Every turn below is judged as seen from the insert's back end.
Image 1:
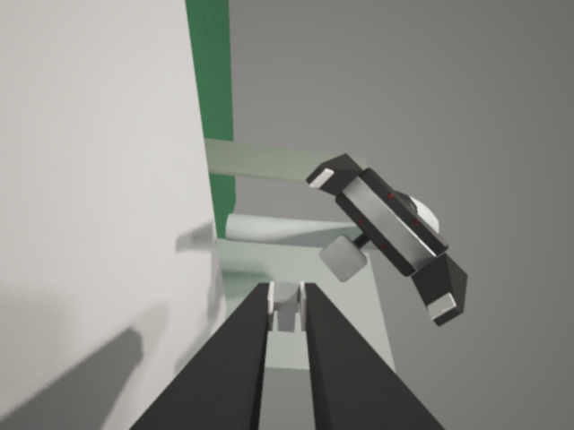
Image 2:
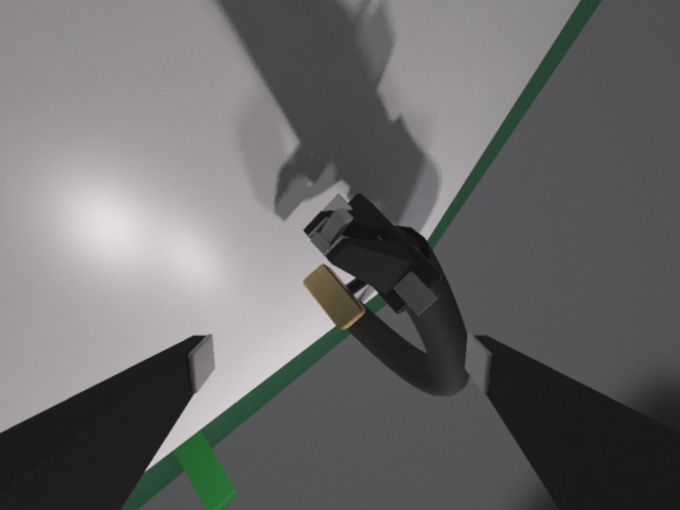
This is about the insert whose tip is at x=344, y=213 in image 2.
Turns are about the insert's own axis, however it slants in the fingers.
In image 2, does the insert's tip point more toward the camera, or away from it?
Toward
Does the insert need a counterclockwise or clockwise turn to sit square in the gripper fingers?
Counterclockwise
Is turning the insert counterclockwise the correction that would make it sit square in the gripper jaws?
Yes
